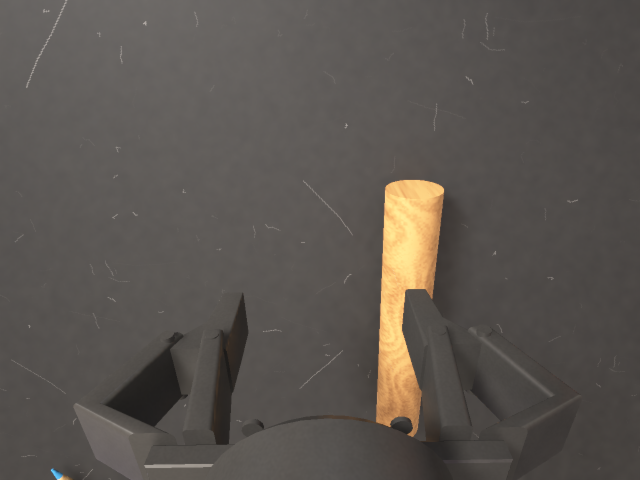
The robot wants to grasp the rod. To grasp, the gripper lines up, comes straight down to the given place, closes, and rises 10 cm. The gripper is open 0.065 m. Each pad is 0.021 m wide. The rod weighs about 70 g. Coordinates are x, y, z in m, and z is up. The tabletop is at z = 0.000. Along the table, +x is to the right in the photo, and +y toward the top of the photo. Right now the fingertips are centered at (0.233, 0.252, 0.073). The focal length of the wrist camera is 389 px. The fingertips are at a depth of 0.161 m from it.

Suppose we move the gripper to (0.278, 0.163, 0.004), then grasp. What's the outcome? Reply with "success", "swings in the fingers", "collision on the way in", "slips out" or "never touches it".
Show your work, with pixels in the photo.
Open fingertips: (341, 357) and (437, 355)
Their height above the table: 0.004 m
Way in: clear.
The fingers overlap it by 0.025 m from their tips.
Width at the pads: 0.029 m
Once gripped, the pads press on it head-on.
Weight: about 70 g
Center of mass: (404, 324), 0.035 m horizontally from the middle of where it's gripped
The pads can hold that.
Answer: success

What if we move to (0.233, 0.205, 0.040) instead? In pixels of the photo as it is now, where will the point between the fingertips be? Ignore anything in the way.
(323, 345)

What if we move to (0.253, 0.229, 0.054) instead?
(365, 325)

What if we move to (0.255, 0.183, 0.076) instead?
(367, 431)

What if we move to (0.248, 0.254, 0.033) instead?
(353, 260)
